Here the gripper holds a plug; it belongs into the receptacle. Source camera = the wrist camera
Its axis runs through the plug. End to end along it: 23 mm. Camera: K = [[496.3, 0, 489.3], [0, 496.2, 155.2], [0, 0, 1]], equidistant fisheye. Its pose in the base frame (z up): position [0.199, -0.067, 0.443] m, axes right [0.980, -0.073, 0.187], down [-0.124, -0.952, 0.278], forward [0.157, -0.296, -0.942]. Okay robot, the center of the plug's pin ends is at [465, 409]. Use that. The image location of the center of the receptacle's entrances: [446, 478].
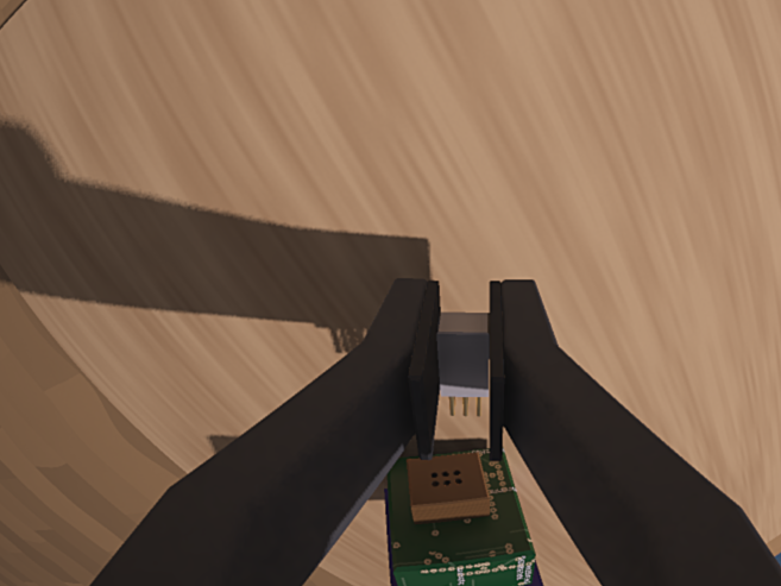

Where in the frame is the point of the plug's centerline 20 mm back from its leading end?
[463, 333]
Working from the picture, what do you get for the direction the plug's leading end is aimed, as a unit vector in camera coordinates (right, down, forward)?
[-0.01, 0.95, 0.32]
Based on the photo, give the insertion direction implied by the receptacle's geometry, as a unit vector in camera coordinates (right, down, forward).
[0.00, 0.96, 0.28]
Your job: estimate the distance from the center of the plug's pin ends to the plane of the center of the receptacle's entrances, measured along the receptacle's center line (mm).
21.9 mm
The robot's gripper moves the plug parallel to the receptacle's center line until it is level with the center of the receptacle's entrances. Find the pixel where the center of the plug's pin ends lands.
[468, 474]
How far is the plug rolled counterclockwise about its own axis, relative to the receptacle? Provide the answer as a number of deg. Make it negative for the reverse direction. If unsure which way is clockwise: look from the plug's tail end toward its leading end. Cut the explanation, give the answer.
-10.8
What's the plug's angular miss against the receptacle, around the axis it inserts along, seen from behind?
10.8 degrees clockwise
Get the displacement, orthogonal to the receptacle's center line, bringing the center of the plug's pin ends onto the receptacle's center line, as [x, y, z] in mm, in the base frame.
[-5.1, 0.4, 0.3]
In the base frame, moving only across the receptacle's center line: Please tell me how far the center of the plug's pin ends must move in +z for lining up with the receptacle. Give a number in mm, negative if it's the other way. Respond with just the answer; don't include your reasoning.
0.3
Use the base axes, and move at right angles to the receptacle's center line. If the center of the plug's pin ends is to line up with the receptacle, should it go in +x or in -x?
-x
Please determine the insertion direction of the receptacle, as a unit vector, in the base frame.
[-0.07, -1.00, 0.00]
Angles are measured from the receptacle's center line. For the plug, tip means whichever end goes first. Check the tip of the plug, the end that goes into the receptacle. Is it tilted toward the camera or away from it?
Away from it
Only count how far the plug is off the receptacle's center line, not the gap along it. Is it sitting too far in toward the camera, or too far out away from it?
Too far out away from it
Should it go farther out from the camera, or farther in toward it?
Farther in toward the camera, 0.7 mm.
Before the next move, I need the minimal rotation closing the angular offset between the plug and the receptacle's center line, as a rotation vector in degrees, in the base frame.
[-2, 0, 0]
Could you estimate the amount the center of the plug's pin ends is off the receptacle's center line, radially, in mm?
5.1 mm
